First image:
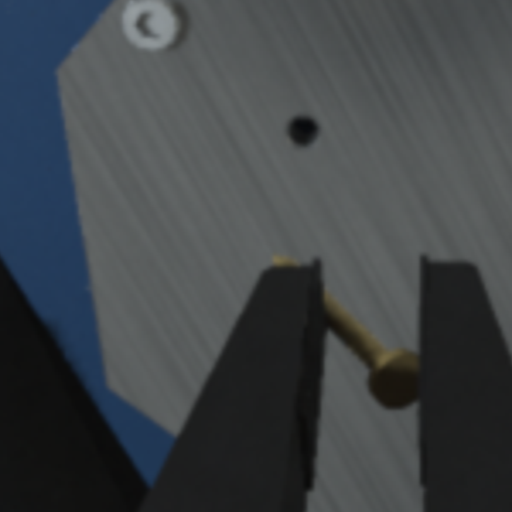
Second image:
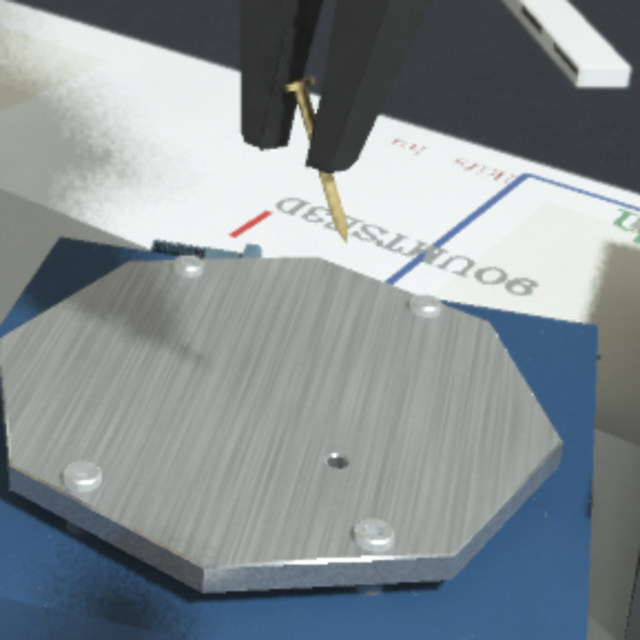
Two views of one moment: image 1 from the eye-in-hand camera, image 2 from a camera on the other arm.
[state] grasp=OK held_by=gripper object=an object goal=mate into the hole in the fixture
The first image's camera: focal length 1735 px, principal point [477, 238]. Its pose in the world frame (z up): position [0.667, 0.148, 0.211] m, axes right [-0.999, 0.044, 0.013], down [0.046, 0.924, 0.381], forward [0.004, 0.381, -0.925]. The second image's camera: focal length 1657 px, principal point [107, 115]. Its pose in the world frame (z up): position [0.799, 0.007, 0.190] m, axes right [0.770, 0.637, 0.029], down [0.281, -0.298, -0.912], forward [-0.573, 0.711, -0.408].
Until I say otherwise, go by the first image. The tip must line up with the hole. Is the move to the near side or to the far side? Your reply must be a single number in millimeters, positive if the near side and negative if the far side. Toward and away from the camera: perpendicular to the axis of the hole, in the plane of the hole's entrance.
-2.8

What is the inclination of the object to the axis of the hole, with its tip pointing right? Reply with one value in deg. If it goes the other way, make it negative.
-26

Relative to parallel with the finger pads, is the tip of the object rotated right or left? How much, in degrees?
Left, 27°
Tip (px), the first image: [273, 255]
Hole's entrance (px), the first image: [303, 132]
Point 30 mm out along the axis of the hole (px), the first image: [278, 234]
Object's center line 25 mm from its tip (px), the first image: [393, 374]
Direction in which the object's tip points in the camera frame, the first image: [-0.47, -0.36, 0.81]
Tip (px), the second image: [346, 243]
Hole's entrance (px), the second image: [337, 460]
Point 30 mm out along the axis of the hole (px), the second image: [353, 304]
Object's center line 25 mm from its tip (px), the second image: [300, 89]
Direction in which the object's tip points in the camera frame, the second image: [0.29, 0.95, 0.07]
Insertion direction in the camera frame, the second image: [-0.03, 0.91, 0.41]
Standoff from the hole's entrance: 41.6 mm
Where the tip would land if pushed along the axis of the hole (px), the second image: [324, 465]
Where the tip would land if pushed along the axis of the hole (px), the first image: [309, 110]
